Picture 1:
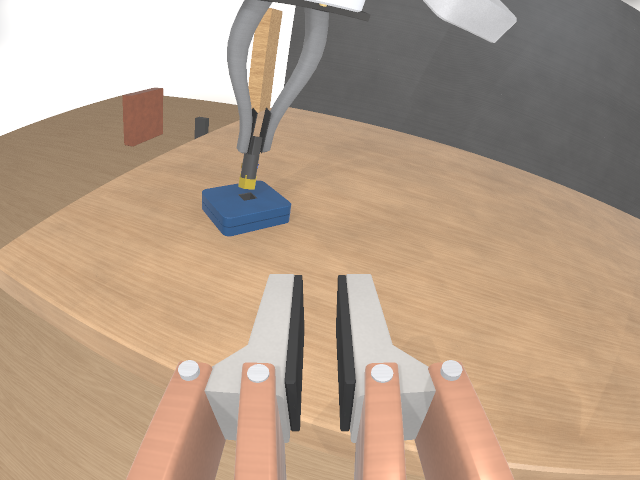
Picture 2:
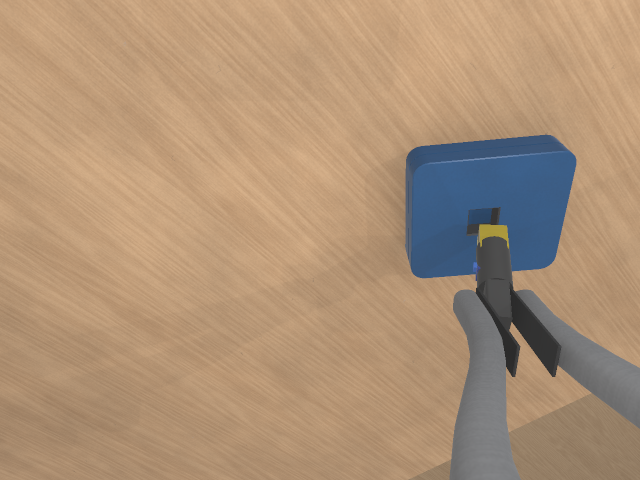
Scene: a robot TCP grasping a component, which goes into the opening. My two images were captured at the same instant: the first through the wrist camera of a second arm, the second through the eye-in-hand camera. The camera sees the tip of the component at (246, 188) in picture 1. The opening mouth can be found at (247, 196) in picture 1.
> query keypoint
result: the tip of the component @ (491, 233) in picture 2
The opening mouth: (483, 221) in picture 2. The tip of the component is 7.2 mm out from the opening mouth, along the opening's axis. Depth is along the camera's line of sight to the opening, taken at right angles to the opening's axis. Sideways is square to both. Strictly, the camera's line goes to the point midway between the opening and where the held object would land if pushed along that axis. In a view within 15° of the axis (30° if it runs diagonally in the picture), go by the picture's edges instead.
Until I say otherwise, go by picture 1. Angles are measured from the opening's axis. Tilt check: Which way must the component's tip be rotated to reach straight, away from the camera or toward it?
The tip must be rotated 18° away from the camera.
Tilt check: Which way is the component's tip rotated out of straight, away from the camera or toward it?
The tip is rotated 18° toward the camera.
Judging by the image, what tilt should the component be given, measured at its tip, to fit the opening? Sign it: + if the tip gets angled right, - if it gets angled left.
5°
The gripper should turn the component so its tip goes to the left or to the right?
So the tip goes to the right.
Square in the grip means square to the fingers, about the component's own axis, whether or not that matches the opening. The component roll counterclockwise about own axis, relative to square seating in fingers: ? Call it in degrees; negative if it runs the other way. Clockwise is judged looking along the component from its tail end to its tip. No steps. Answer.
8
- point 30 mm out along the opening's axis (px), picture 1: (249, 162)
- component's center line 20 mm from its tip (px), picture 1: (250, 164)
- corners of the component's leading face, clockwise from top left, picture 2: (480, 224), (506, 225), (502, 242), (477, 241)
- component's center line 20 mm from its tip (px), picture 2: (494, 273)
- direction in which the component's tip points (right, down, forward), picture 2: [0.19, -0.73, 0.65]
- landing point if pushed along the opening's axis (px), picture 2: (486, 223)
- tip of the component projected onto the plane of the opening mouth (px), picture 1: (245, 196)
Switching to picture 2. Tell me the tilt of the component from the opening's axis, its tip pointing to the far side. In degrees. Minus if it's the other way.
-6
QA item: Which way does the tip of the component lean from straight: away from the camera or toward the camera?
The tip leans 6° toward the camera.
